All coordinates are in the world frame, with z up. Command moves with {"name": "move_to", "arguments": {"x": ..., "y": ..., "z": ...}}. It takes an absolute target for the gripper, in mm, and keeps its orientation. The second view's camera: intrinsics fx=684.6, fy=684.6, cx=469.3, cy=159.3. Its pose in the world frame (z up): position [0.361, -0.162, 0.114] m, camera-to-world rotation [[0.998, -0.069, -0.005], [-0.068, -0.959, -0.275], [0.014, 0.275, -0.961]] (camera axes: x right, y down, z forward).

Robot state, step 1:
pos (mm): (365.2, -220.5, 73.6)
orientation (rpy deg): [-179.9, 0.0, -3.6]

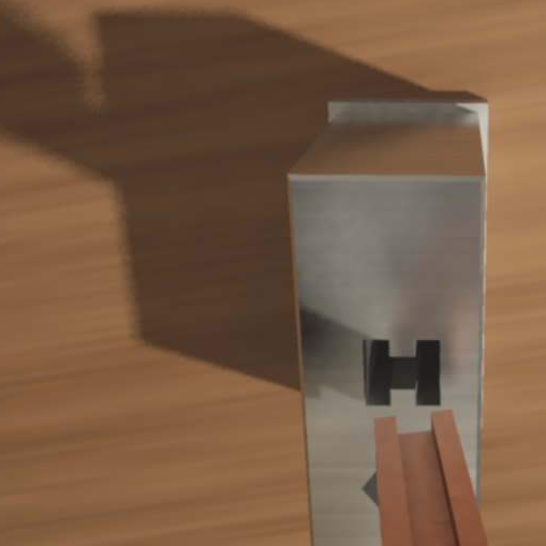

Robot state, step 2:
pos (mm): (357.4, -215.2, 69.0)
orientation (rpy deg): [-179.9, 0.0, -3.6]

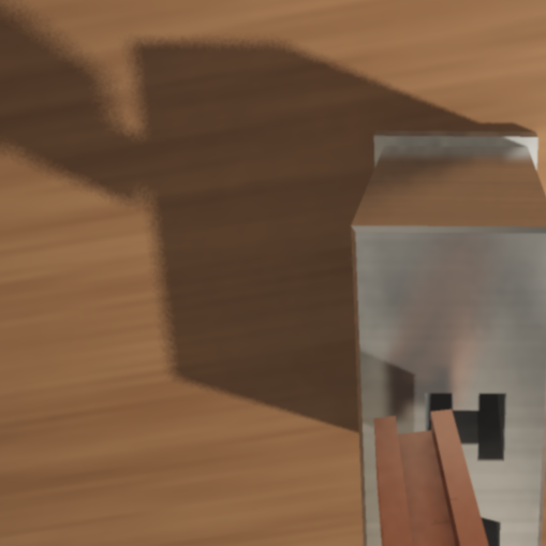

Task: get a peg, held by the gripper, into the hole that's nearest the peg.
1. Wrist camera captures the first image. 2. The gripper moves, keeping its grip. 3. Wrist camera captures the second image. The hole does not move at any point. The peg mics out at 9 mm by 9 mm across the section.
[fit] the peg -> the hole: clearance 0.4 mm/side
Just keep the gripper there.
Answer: {"name": "move_to", "arguments": {"x": 357.4, "y": -215.2, "z": 69.0}}
